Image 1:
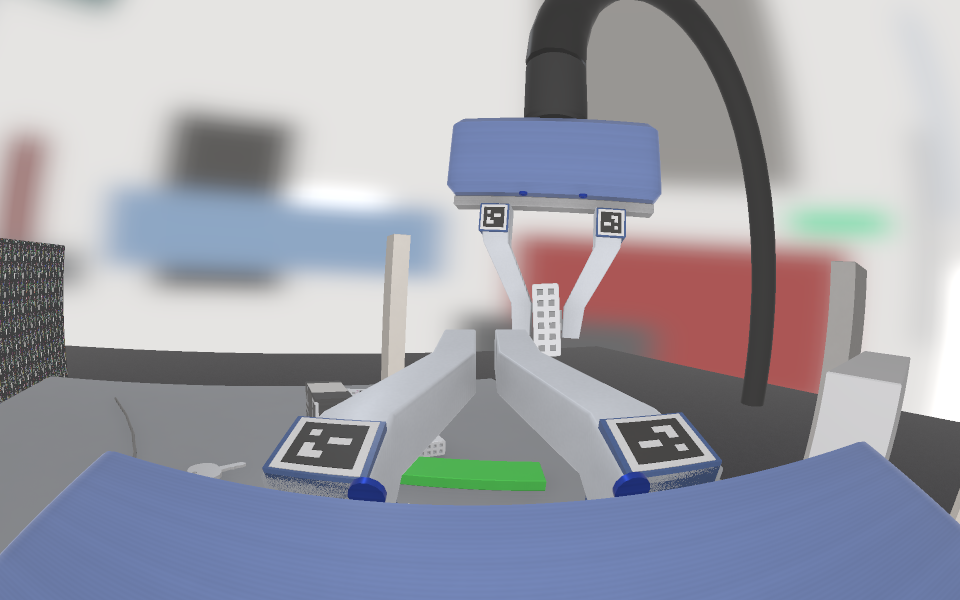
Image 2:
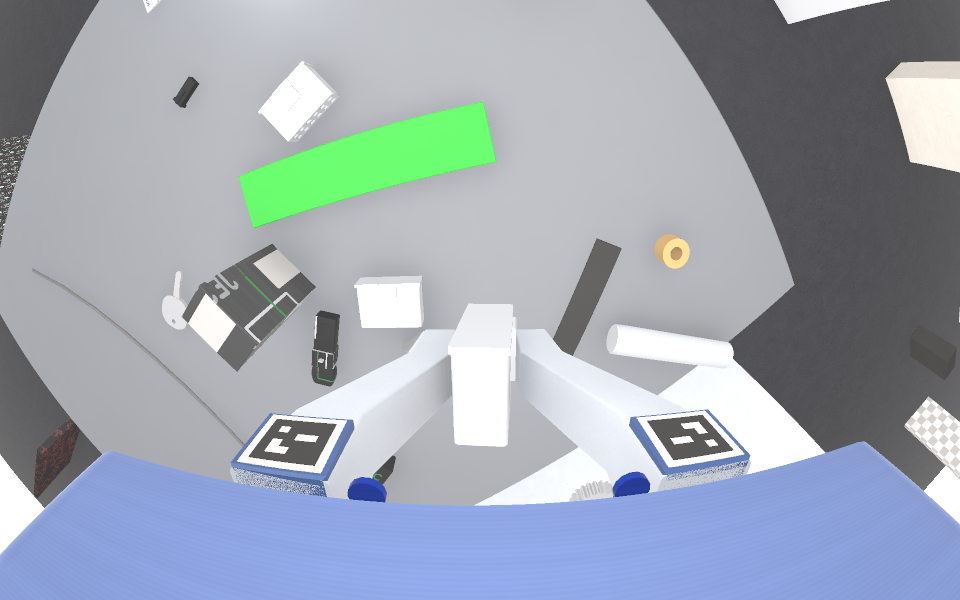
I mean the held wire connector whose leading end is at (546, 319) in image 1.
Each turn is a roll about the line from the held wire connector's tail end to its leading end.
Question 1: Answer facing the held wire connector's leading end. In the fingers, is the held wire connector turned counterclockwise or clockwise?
counterclockwise
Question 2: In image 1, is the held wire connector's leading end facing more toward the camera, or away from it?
toward
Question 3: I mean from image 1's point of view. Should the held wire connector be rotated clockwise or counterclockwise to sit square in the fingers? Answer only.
clockwise
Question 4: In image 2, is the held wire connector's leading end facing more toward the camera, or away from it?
away
